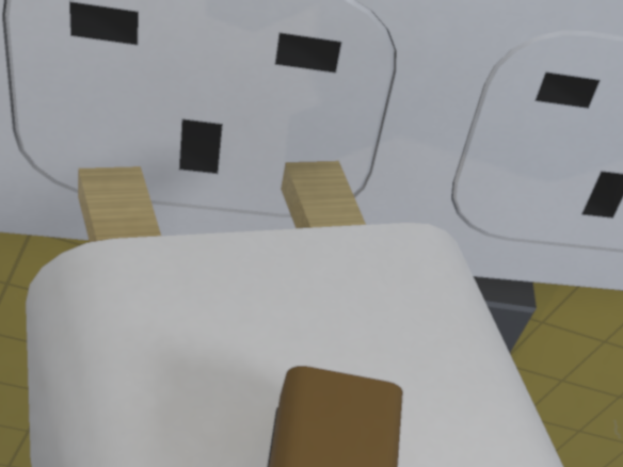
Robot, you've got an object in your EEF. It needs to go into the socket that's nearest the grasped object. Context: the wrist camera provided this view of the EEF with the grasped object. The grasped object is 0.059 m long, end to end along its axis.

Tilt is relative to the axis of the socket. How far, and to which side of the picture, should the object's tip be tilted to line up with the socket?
14° to the right

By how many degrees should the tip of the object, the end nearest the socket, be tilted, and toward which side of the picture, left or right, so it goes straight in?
14° to the right

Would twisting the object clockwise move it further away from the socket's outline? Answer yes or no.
Yes

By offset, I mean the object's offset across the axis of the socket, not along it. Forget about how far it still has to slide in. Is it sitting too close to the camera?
No

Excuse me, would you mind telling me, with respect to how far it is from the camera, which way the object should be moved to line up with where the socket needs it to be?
Nearer the camera

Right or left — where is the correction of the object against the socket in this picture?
Left

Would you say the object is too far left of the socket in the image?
No

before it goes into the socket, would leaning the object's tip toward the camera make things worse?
no
